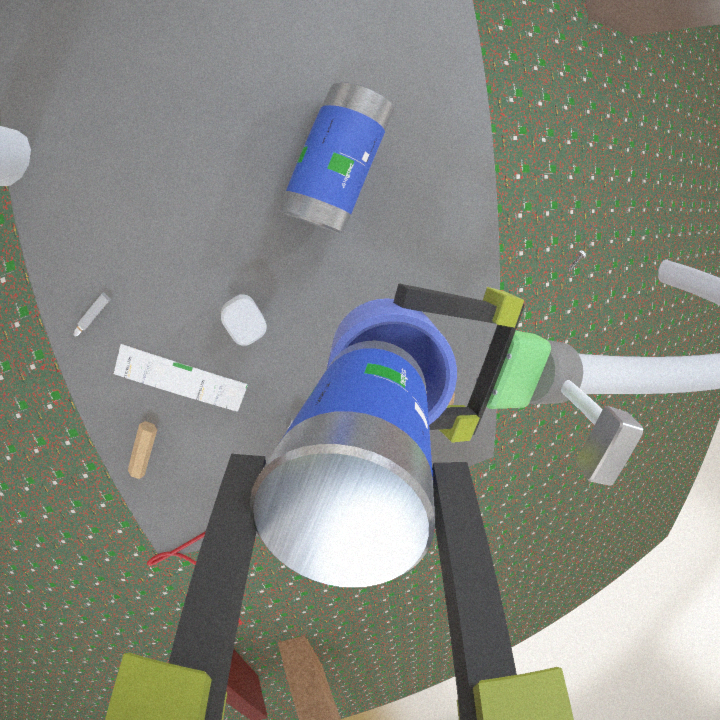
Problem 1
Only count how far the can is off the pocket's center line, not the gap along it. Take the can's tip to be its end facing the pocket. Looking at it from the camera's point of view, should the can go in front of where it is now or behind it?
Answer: front

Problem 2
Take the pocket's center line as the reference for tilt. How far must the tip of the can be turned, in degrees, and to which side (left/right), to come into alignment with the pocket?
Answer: 7 degrees, left

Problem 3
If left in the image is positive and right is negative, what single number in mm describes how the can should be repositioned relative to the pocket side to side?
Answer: -12 mm

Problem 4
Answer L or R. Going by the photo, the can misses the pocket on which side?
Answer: L

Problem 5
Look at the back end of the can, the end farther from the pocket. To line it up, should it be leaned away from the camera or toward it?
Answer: Away
